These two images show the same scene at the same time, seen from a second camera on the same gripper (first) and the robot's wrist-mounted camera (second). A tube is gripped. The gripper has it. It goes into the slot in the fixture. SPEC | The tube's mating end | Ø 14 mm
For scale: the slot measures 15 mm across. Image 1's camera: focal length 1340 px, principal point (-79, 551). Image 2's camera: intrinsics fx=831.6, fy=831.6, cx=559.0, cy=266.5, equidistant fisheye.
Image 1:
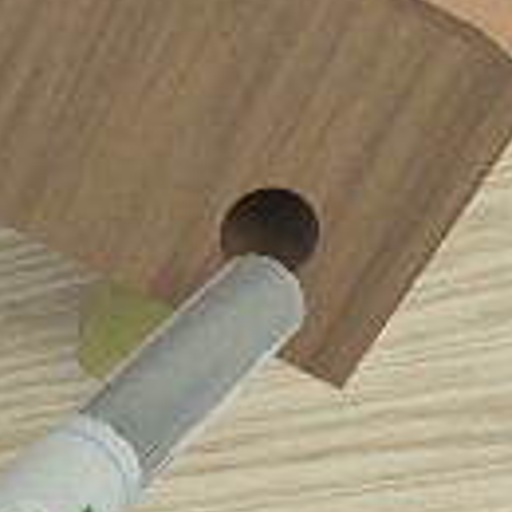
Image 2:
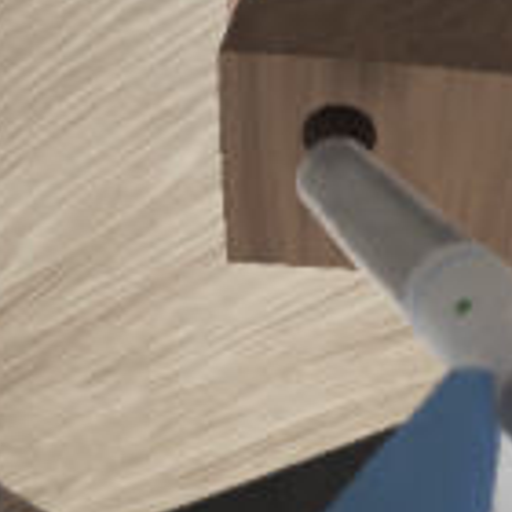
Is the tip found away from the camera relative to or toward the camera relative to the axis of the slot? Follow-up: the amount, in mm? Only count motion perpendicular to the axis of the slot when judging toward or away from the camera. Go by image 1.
Away, 3.2 mm
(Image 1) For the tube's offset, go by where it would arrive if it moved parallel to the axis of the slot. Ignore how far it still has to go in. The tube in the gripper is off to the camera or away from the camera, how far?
Away from the camera, 3.2 mm.
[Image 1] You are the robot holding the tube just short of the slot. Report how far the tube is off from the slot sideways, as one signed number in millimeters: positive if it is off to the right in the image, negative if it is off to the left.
-2.7 mm
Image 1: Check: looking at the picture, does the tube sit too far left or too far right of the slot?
Too far left
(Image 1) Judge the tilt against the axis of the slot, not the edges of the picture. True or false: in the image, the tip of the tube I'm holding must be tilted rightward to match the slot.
False
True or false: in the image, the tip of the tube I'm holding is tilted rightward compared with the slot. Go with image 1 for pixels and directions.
True
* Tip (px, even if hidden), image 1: (262, 297)
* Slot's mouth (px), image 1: (268, 235)
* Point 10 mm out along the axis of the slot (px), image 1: (273, 255)
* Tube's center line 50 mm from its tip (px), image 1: (87, 468)
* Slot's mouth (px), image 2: (339, 135)
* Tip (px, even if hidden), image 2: (332, 174)
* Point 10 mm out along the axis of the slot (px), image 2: (335, 167)
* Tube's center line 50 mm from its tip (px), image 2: (457, 296)
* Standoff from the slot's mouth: 17.6 mm
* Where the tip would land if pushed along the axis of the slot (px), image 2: (339, 118)
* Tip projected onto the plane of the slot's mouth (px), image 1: (255, 258)
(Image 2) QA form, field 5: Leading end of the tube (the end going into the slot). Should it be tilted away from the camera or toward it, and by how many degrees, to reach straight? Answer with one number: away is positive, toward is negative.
-21°
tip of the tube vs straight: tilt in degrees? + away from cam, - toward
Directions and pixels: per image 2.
+21°
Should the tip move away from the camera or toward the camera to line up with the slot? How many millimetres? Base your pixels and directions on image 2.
Away, 4.2 mm
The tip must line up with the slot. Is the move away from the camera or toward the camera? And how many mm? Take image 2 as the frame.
Away, 4.2 mm
